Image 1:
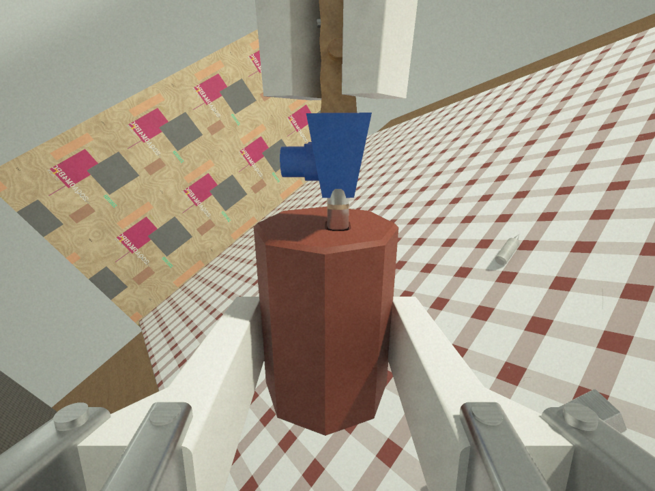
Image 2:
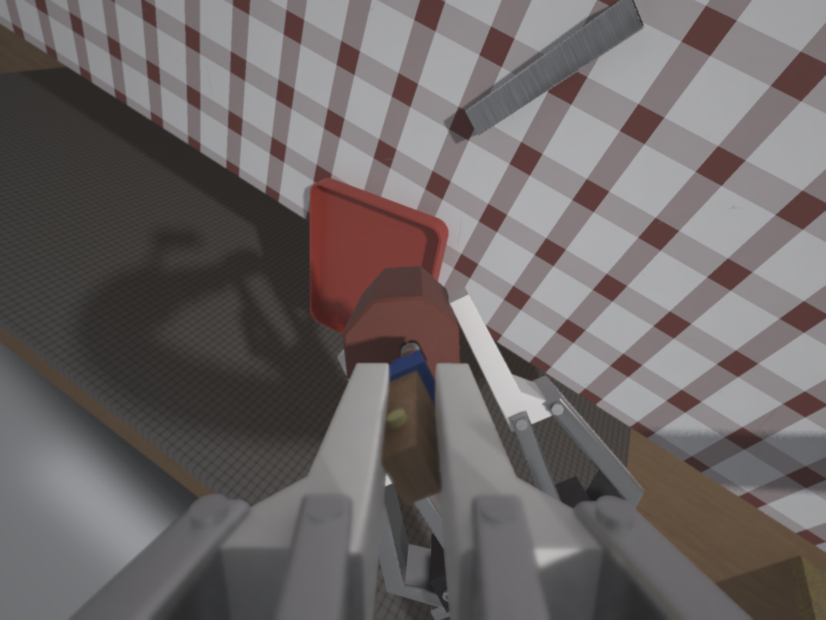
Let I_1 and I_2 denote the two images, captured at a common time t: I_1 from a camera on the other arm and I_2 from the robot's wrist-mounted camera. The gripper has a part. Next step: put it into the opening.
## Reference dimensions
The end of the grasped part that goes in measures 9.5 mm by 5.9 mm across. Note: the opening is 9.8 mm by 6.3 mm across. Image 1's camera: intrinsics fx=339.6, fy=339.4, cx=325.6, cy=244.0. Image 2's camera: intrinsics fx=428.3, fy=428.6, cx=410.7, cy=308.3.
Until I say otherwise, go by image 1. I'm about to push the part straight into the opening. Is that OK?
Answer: Yes. It's lined up and straight, so push it straight in.
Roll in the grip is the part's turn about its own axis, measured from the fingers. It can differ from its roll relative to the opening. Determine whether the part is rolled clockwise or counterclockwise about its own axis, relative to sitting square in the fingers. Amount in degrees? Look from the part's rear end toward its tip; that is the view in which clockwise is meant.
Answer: 26° counterclockwise
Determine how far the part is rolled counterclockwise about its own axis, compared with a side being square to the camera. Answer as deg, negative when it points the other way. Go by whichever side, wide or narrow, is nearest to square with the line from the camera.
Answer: 1
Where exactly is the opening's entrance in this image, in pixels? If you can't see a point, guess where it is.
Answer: (337,225)
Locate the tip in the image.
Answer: (337,224)
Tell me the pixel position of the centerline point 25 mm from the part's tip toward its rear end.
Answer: (338,131)
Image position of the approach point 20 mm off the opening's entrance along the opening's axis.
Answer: (338,152)
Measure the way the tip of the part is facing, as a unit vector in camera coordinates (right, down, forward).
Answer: [0.01, 0.94, 0.35]
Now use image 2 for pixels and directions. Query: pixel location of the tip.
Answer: (413,355)
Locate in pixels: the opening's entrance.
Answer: (413,355)
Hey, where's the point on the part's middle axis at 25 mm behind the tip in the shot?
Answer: (412,389)
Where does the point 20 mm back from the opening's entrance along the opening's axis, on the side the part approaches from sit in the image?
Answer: (413,380)
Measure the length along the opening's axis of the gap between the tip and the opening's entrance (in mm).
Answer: 0.2
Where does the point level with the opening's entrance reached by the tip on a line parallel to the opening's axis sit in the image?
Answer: (413,355)
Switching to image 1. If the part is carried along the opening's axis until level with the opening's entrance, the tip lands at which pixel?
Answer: (337,225)
